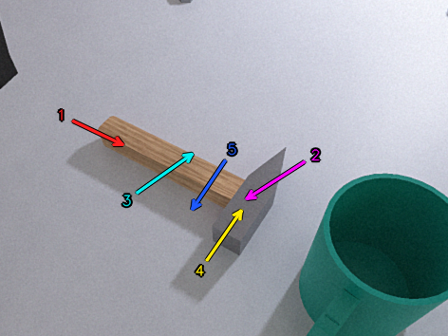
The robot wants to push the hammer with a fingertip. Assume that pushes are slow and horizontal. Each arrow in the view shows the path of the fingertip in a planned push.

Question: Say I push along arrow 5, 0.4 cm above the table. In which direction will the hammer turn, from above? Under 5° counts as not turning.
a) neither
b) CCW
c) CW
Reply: b
